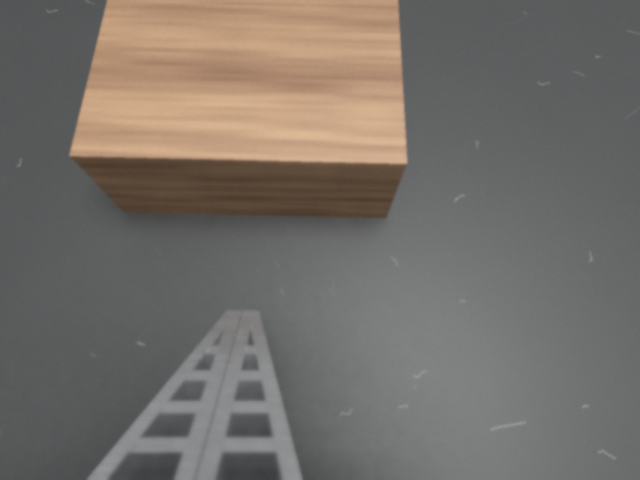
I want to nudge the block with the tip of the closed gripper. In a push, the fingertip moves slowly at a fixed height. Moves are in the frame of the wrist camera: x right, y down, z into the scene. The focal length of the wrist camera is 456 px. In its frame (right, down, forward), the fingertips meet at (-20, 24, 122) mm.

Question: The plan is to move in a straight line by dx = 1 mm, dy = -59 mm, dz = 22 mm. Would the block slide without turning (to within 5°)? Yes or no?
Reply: Yes
